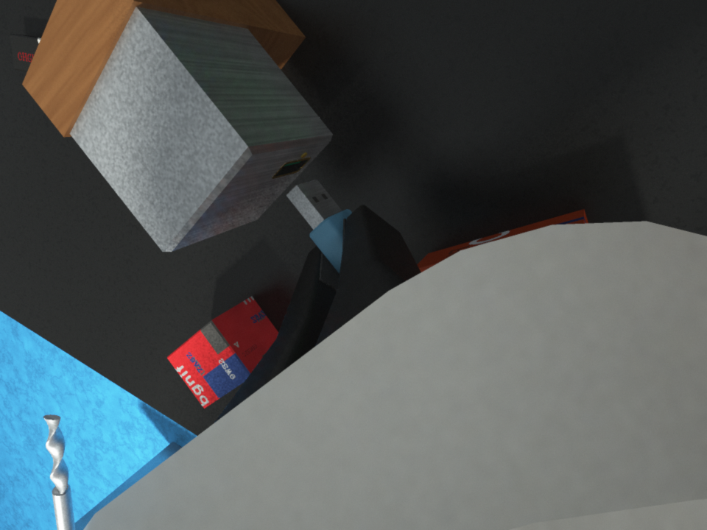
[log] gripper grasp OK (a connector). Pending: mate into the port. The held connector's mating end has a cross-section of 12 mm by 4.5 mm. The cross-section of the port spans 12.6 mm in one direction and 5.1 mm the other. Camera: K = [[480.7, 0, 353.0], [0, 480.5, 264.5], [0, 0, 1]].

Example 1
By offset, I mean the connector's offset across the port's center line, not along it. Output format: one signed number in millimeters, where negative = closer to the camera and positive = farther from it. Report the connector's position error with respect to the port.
-1.9

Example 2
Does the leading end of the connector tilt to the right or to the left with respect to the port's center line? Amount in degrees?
0°

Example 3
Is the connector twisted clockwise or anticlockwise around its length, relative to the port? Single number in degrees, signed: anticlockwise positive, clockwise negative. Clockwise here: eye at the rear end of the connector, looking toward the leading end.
-2

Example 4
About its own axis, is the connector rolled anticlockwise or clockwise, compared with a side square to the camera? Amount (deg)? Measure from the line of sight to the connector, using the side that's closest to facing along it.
anticlockwise, 28°
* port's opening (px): [291, 167]
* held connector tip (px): [301, 186]
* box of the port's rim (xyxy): [274, 159, 308, 176]
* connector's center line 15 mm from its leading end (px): [336, 229]
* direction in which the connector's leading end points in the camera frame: [-0.62, -0.78, 0.03]
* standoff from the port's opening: 6.3 mm
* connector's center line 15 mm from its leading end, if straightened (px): [336, 229]
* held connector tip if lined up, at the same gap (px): [306, 185]
